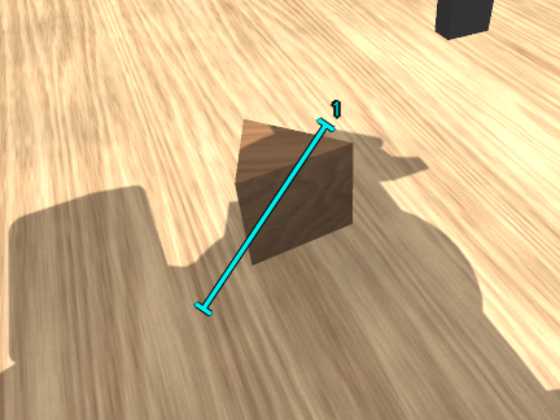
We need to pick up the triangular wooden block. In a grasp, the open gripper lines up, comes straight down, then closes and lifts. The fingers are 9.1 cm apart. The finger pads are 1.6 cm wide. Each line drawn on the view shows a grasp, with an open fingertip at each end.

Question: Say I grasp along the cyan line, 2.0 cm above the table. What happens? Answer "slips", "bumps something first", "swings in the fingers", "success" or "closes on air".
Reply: success
